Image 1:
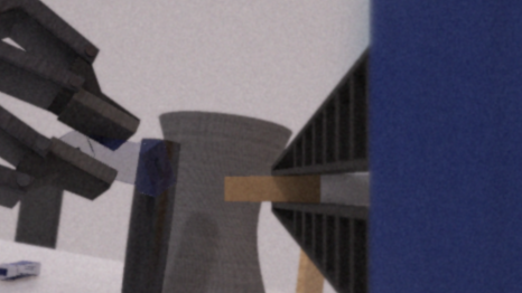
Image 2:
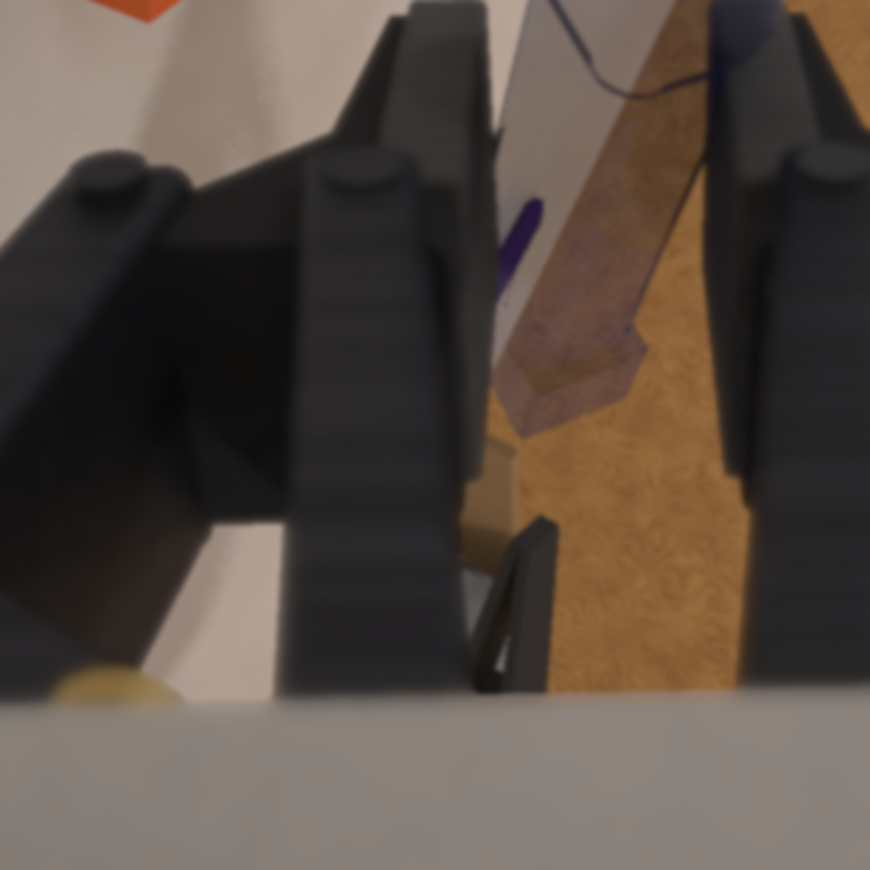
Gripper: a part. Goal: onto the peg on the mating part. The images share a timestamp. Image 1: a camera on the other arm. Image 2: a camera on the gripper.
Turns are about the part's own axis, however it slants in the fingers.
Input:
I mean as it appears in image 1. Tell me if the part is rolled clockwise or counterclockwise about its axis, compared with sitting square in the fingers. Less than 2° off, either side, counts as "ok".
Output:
clockwise

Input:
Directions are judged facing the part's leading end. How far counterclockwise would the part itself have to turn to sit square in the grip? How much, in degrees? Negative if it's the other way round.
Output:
27

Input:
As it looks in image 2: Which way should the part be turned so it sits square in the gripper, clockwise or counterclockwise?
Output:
clockwise
